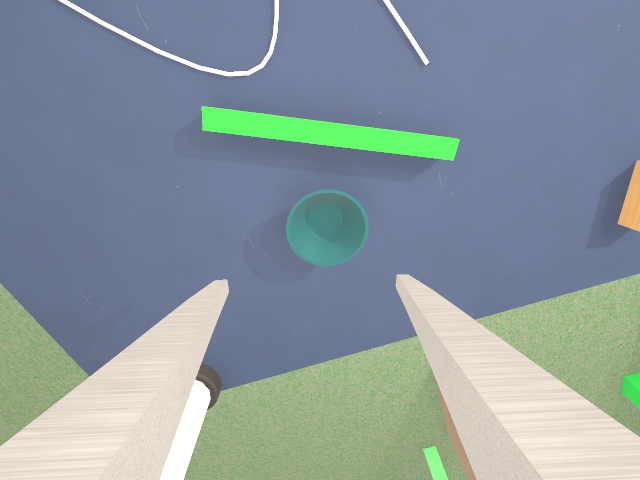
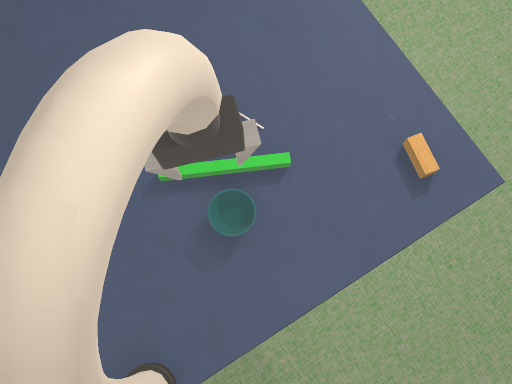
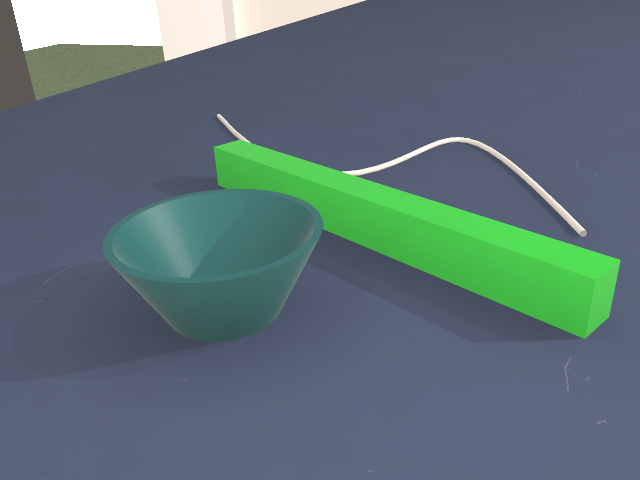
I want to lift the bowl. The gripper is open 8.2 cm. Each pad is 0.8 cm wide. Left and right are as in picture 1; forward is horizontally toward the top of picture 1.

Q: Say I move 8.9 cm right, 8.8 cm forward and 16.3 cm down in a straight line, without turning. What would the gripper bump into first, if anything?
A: Nothing
